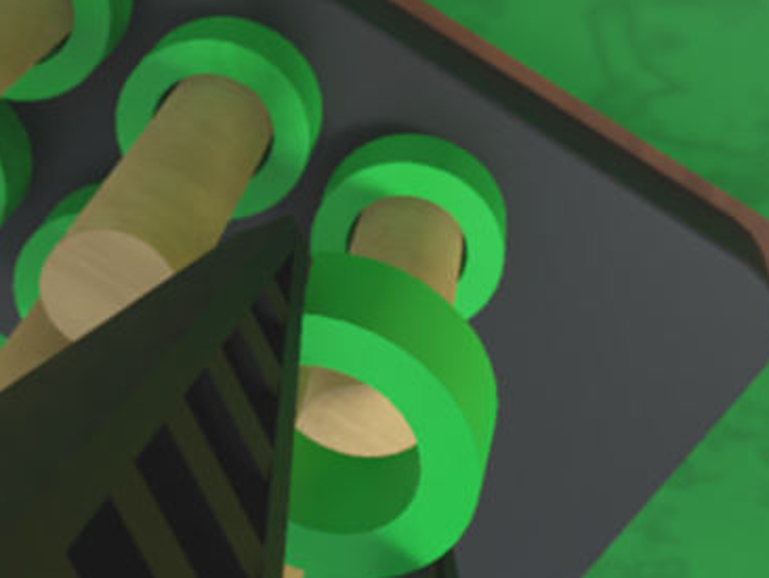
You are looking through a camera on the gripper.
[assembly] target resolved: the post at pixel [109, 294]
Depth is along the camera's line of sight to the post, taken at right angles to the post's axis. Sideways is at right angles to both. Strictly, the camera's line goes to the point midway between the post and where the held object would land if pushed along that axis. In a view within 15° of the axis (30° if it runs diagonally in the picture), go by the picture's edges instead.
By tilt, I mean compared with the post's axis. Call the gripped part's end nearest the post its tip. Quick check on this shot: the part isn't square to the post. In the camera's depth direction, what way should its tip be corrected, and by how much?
Away from the camera, 5°

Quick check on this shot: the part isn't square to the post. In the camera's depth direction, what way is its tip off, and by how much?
Toward the camera, 5°

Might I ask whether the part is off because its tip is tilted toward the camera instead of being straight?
Yes

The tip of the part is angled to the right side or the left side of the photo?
It is angled to the right side.

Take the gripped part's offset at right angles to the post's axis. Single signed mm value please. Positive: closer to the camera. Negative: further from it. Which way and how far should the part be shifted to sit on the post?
-12

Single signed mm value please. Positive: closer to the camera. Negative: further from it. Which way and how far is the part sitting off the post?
12

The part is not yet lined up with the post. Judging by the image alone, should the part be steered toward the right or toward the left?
Toward the left

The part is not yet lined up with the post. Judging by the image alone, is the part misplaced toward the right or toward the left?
Toward the right

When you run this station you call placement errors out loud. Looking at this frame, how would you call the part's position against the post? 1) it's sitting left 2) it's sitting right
2
